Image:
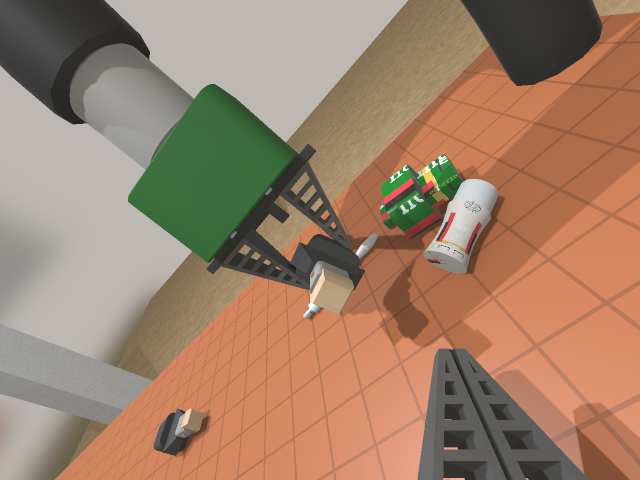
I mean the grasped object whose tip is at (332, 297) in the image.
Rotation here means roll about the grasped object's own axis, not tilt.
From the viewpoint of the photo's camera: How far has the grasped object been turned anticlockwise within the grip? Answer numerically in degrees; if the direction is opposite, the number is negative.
16.0
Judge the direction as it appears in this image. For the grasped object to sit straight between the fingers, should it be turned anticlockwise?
no
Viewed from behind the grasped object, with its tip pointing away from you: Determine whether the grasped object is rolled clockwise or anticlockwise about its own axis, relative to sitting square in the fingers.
clockwise
